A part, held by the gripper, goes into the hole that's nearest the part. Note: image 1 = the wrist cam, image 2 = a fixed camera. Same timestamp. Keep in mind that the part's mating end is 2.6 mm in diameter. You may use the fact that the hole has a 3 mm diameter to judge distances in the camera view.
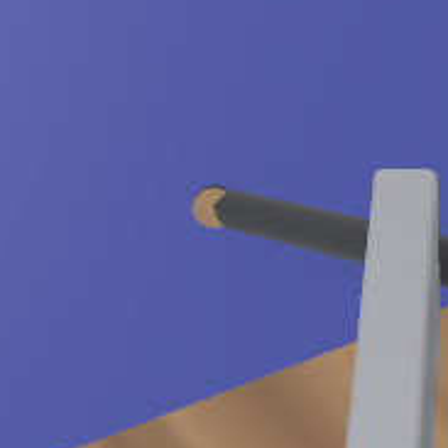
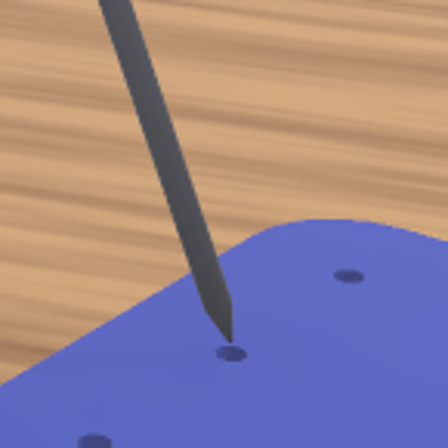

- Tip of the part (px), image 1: (215, 205)
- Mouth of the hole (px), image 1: (214, 206)
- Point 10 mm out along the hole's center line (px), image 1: (216, 192)
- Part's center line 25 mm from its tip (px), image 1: (353, 238)
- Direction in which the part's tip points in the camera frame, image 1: [-0.43, -0.06, 0.90]
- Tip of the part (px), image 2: (230, 342)
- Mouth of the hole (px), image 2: (230, 353)
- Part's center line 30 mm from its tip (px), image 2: (128, 42)
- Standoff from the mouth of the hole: 1 mm
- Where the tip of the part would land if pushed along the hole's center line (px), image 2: (229, 353)
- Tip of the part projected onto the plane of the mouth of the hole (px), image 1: (215, 207)
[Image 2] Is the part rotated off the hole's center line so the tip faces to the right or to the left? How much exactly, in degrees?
Right, 20 degrees
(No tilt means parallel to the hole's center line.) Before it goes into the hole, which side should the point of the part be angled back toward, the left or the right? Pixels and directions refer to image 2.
It should be angled back toward the left.
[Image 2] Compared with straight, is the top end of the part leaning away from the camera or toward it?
Toward
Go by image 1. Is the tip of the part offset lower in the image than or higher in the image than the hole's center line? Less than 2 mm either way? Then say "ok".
ok
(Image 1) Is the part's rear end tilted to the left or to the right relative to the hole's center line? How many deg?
Right, 18 degrees
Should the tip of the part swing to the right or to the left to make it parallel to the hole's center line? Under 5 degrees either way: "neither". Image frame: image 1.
Right
